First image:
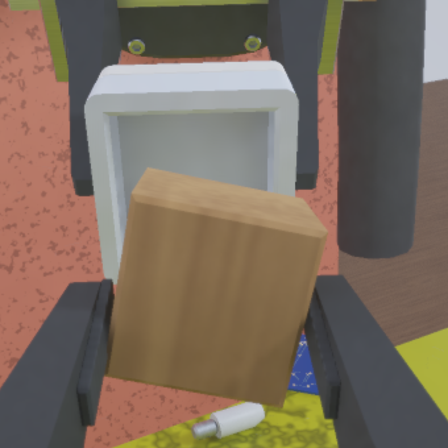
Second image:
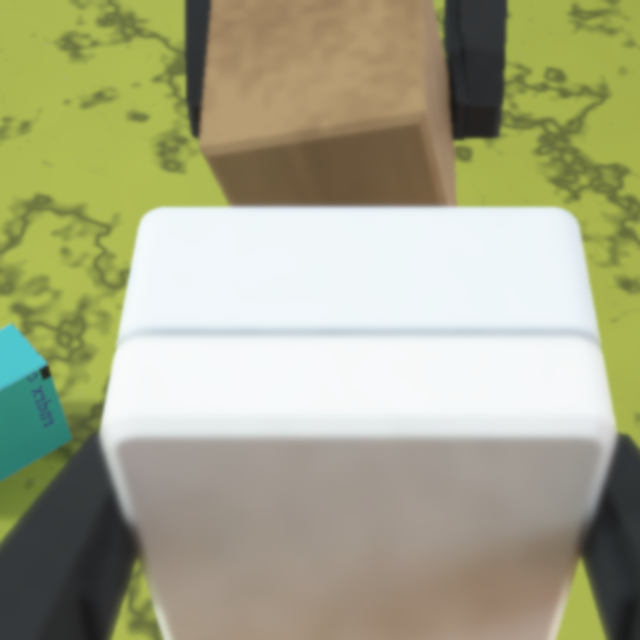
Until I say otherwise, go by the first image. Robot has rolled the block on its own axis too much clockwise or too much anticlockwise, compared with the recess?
clockwise

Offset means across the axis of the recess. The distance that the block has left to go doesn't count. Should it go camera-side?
Yes.

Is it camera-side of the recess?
No.

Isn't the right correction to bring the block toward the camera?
Yes

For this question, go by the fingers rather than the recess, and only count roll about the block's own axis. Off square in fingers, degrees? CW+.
+13°

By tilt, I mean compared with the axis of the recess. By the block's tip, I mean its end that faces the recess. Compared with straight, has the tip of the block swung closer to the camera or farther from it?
farther

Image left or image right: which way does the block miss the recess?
Image right
